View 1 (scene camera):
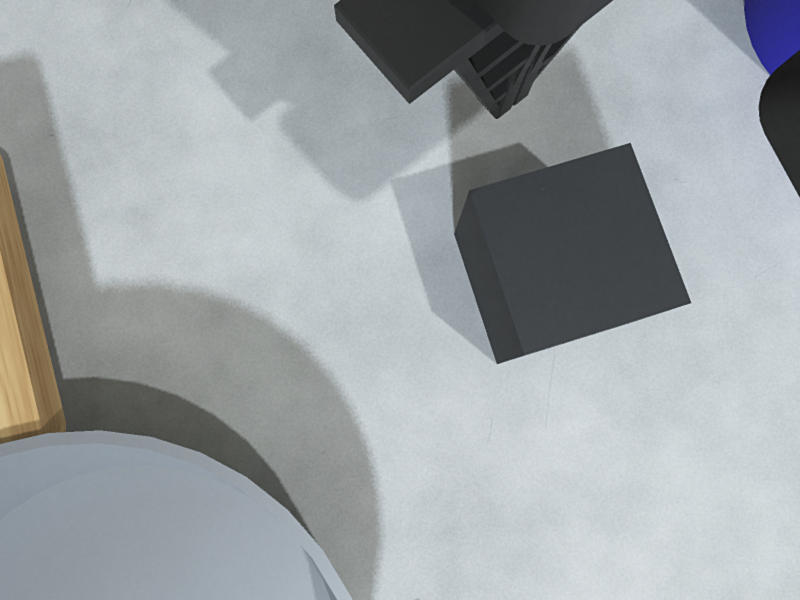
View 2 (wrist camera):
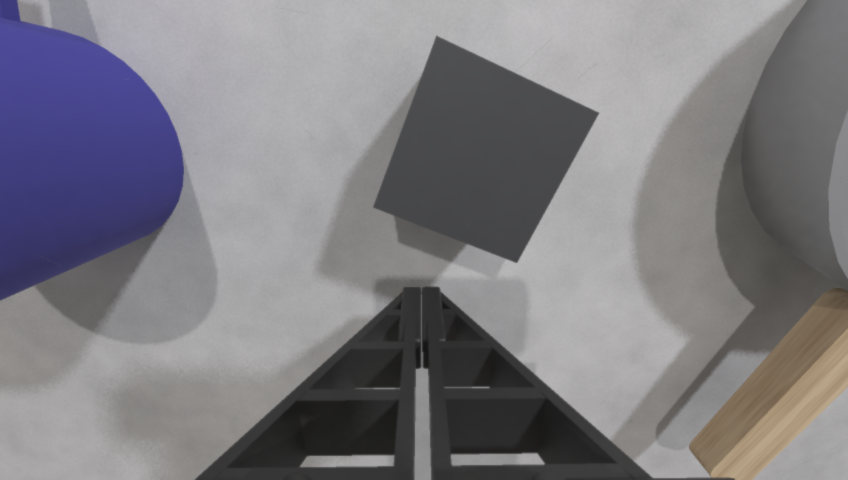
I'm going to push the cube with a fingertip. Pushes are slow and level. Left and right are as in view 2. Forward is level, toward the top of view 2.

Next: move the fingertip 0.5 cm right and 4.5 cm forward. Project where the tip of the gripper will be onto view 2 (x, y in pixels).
(435, 178)

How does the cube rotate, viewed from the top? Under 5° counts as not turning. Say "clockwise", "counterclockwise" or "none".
clockwise

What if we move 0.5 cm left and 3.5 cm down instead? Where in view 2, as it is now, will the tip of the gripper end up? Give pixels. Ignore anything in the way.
(411, 260)

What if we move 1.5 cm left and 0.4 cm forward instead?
(381, 290)
